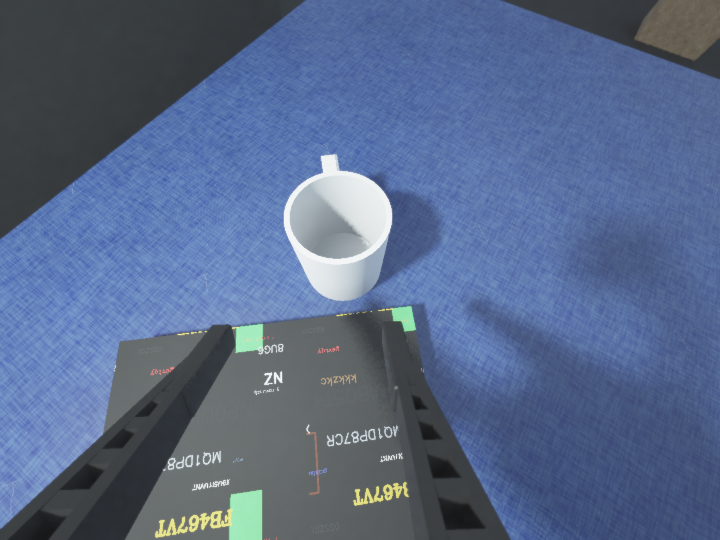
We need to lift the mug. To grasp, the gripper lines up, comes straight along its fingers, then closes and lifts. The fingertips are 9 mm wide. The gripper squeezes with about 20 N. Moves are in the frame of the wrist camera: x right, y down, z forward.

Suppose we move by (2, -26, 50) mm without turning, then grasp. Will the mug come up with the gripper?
No

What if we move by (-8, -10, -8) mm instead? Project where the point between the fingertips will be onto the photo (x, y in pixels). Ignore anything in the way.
(283, 313)

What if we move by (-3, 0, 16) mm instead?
(308, 326)

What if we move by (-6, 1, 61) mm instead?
(316, 314)

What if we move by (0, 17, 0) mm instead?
(308, 374)

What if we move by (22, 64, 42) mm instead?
(359, 427)

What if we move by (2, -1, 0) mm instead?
(312, 332)

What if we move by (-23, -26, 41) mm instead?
(282, 272)

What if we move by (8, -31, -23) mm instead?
(320, 259)
